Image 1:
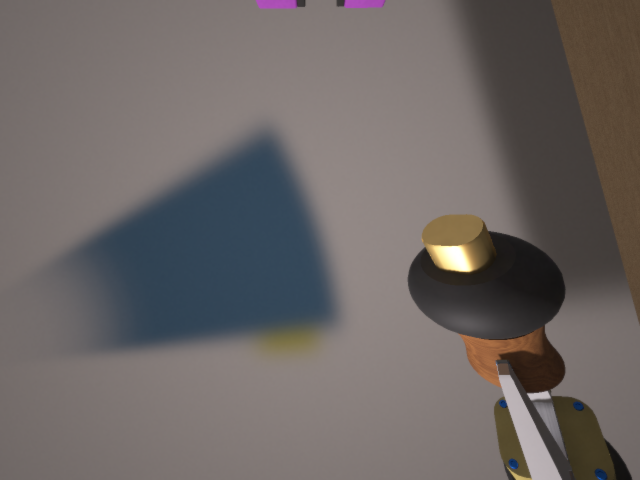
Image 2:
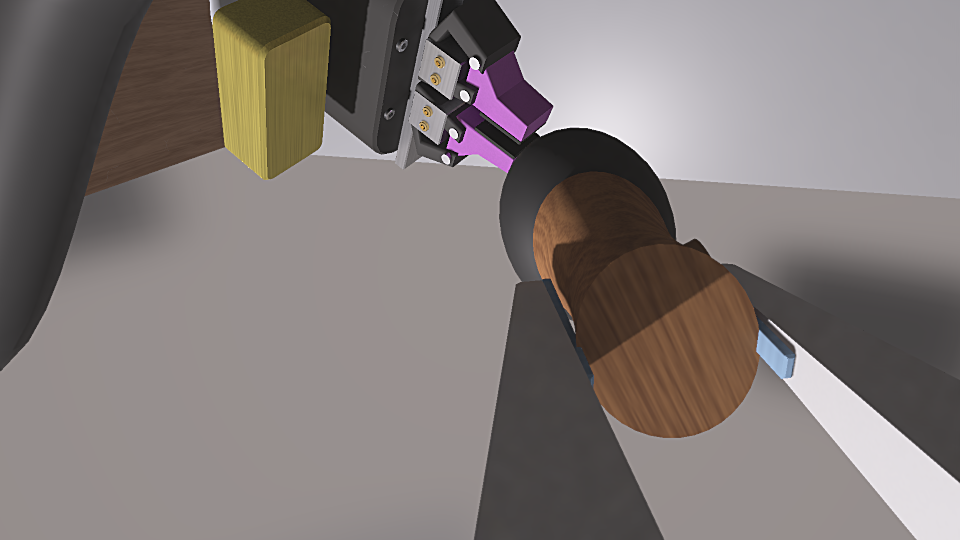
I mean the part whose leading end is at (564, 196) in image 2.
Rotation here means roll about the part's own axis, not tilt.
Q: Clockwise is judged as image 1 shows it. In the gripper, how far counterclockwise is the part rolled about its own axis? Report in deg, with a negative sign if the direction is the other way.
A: -25
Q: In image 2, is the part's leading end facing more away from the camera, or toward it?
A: Away
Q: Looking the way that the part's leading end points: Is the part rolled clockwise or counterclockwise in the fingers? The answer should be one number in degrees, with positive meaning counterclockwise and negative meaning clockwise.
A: +25
